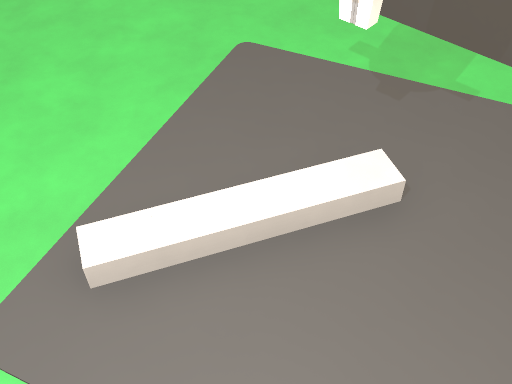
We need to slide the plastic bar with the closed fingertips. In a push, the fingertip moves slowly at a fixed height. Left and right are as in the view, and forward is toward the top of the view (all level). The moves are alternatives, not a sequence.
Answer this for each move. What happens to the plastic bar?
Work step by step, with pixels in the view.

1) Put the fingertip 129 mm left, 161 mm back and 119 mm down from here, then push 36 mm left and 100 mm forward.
Center of mass: (247, 213)
Path: (176, 304) to (144, 197)
Looking along the push, its line passes 71 mm left of the center of mass.
Pushing on the left turns it clockwise.
Answer: It slides, and turns clockwise by about 30° (seen from above).

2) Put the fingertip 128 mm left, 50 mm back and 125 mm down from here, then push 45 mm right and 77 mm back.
Center of mass: (247, 213)
Path: (191, 191) to (244, 267)
Looking along the push, its line passes 25 mm right of the center of mass.
Pushing on the right turns it counterclockwise.
Answer: It slides, and turns counterclockwise by about 35° (seen from above).
